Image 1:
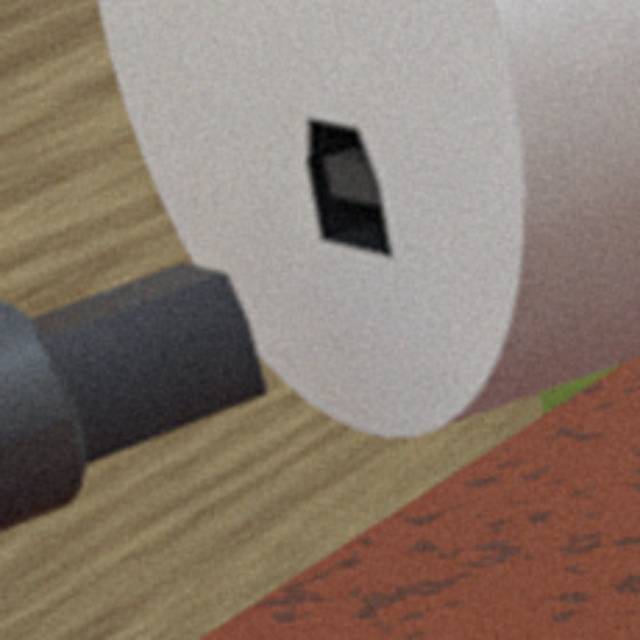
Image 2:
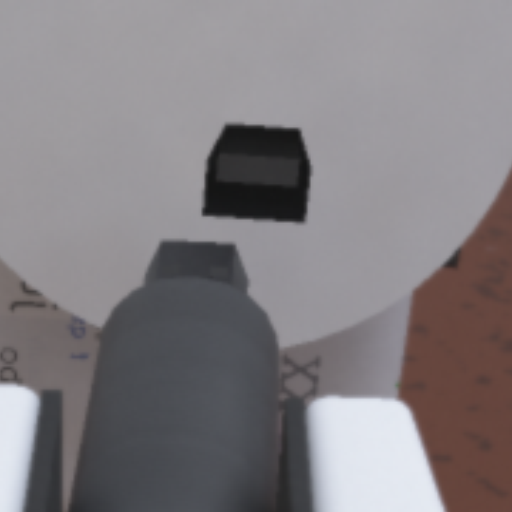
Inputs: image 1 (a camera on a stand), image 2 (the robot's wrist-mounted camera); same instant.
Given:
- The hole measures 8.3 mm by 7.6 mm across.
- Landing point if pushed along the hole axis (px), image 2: (196, 253)
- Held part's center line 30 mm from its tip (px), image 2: (176, 478)
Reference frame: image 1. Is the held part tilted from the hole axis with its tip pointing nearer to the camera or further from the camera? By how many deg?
Nearer, 3°
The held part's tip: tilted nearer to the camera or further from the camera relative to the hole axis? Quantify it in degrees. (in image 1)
Nearer, 3°
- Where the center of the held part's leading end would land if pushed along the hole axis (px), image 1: (328, 291)
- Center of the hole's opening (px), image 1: (344, 186)
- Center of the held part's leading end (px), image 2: (196, 284)
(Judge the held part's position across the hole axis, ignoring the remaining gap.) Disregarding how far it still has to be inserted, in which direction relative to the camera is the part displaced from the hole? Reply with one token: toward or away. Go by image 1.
away
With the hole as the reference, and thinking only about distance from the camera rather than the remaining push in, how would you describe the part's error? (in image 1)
Further from the camera than the target
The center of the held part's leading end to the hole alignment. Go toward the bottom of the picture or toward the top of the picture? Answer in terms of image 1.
Up
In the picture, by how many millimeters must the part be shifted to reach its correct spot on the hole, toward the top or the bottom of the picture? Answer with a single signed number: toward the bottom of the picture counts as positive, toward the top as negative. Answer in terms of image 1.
-5.5 mm
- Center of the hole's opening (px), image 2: (258, 173)
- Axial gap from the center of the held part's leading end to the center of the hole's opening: 7.0 mm
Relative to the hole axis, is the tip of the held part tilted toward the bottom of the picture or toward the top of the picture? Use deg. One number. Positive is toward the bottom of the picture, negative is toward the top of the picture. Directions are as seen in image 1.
-3
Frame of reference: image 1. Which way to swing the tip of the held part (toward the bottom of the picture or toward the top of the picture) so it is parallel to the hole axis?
Down
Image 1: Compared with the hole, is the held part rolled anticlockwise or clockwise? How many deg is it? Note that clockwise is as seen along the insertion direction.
Anticlockwise, 2°
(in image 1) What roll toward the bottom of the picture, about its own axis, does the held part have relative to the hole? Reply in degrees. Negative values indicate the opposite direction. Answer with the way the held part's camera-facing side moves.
-2
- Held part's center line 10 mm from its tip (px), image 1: (65, 385)
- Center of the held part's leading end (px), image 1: (223, 325)
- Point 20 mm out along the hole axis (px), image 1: (26, 283)
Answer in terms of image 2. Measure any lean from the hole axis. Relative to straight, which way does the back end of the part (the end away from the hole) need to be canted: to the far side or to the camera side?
Camera side
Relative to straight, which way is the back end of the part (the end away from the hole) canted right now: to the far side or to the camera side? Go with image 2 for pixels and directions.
Far side
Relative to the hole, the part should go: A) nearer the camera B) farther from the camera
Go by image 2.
A
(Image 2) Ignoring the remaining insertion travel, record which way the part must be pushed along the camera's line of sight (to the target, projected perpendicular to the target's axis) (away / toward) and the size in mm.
Toward, 6.3 mm
